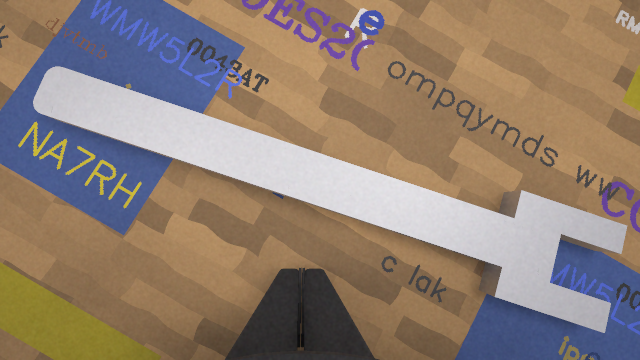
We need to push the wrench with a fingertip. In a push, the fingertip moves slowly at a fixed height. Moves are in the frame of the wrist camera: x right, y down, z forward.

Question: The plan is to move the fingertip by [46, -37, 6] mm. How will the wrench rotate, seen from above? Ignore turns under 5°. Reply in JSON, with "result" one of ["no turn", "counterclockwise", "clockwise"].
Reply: {"result": "counterclockwise"}

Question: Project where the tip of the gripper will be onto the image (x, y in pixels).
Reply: [429, 165]
